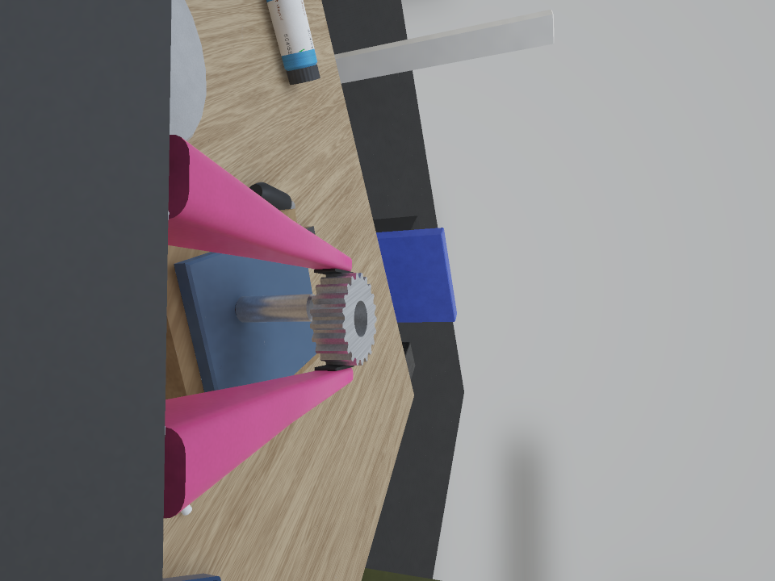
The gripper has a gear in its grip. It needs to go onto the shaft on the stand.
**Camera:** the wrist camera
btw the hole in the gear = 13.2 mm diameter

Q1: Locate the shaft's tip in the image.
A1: (314, 307)
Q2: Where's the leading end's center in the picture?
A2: (330, 319)
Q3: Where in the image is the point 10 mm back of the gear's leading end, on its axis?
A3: (356, 318)
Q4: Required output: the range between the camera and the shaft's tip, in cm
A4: 18.0 cm
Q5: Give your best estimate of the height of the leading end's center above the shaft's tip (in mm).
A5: 6.7
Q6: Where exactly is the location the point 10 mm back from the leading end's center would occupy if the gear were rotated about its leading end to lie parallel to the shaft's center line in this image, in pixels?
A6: (356, 318)
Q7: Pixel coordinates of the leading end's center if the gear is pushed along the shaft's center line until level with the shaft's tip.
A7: (314, 319)
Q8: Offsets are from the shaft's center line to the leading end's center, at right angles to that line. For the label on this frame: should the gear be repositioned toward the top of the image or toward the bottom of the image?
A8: Top
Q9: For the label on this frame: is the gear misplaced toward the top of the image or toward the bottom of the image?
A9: Bottom
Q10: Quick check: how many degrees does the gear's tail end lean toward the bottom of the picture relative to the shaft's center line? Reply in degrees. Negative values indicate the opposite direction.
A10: 0
